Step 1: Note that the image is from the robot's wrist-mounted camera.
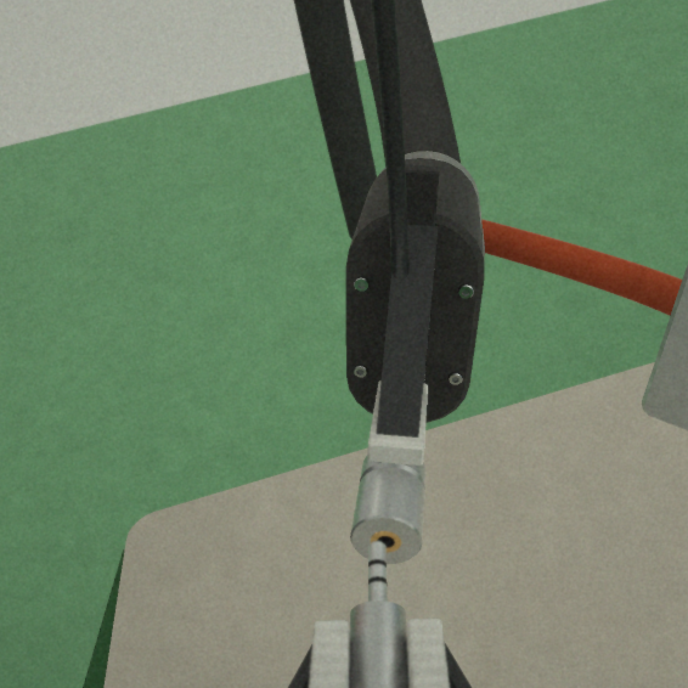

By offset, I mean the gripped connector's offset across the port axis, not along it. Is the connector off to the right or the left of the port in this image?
The left
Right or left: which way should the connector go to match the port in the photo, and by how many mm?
Right, 1.8 mm
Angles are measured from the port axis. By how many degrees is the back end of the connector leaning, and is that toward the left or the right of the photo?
7°, toward the right.
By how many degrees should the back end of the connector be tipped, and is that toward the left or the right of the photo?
7°, toward the left.
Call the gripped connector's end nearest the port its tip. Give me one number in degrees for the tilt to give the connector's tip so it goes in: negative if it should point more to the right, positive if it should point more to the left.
-7°
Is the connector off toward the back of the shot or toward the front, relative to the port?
Toward the front
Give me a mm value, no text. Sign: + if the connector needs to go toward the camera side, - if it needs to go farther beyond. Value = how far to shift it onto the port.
-9.1
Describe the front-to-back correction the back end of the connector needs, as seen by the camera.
Leaning toward the camera
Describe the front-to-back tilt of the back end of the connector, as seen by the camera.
Leaning away from the camera
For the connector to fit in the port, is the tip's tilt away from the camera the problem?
No
